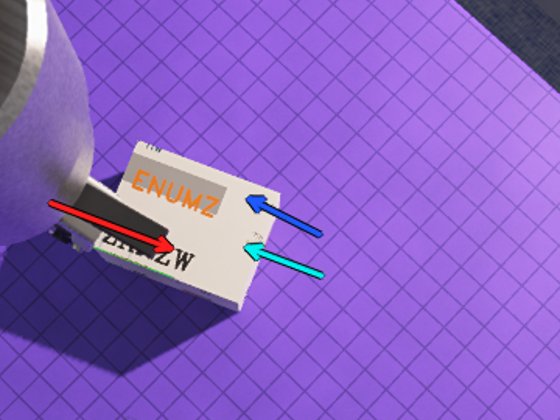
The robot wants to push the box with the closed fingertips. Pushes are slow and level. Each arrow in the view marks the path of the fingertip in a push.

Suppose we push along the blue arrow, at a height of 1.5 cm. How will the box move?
It slides, and turns counterclockwise by about 25° (seen from above).
